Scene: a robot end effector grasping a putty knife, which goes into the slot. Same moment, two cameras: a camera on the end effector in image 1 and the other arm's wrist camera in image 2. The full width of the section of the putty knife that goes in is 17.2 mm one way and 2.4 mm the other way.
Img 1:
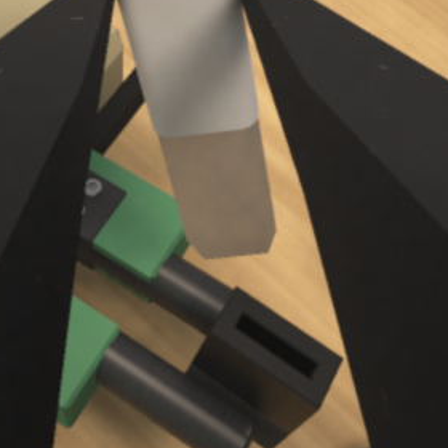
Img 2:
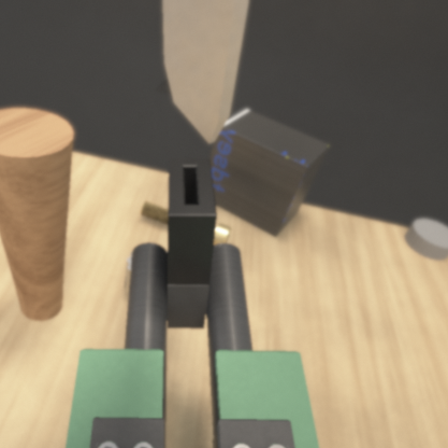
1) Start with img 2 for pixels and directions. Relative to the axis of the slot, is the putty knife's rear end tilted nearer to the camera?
yes
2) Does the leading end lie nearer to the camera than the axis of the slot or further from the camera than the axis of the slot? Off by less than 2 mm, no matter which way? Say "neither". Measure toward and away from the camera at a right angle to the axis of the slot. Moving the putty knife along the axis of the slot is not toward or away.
nearer
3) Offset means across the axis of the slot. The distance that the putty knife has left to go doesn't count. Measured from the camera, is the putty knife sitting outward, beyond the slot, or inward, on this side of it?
Inward
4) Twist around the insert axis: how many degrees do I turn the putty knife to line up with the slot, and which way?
33°, clockwise
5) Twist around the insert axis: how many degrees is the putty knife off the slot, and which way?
33°, counterclockwise
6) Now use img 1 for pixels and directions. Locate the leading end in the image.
(236, 253)
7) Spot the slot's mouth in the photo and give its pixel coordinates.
(276, 344)
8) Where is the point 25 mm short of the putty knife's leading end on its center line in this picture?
(219, 175)
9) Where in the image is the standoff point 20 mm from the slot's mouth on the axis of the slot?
(300, 315)
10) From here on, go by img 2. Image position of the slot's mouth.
(190, 183)
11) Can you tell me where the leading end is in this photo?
(193, 121)
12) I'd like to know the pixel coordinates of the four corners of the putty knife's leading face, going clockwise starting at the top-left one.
(173, 102), (178, 99), (214, 141), (209, 144)
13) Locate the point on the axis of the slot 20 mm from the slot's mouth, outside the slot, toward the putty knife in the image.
(194, 109)
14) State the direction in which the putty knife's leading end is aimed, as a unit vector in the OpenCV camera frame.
[0.03, 0.38, 0.92]
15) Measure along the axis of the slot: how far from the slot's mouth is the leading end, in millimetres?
25.0 mm
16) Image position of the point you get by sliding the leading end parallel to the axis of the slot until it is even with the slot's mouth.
(188, 222)
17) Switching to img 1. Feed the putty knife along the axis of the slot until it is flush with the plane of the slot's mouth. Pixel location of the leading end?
(213, 295)
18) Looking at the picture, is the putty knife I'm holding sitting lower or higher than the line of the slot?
higher
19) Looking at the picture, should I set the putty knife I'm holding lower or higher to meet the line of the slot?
lower
